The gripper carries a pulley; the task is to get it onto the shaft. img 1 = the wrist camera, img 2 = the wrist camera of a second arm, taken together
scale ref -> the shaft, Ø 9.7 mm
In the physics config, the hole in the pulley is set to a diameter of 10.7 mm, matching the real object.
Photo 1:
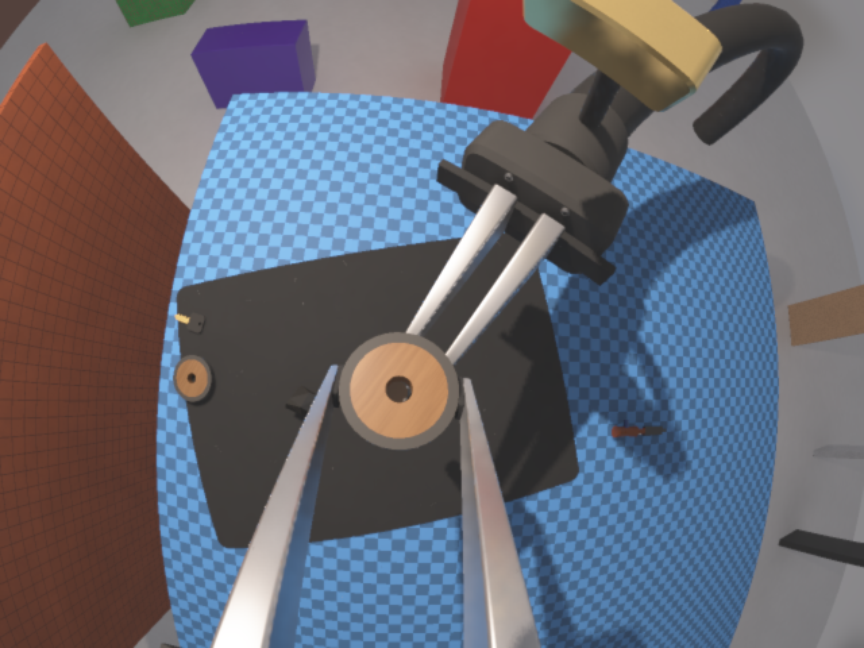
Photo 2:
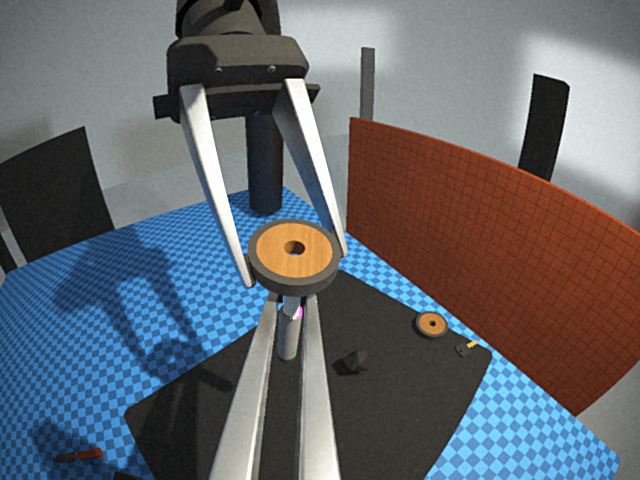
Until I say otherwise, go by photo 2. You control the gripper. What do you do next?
Swing the pulley's tail end 8.0° further from the camera, pivoting on its leading end. Move the pulley 1.7 mm to the right. Then slide it straight on.
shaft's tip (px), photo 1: (396, 392)
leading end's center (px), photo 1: (398, 393)
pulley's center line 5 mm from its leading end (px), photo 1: (398, 391)
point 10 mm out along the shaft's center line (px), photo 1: (394, 390)
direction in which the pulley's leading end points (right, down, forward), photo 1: [-0.10, 0.37, 0.92]
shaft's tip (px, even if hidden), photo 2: (295, 267)
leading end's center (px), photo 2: (293, 261)
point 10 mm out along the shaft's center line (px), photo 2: (297, 252)
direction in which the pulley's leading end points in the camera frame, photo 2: [-0.14, 0.73, 0.67]
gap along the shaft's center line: 4.2 mm
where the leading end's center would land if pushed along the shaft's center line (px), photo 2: (292, 267)
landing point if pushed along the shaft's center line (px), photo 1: (399, 394)
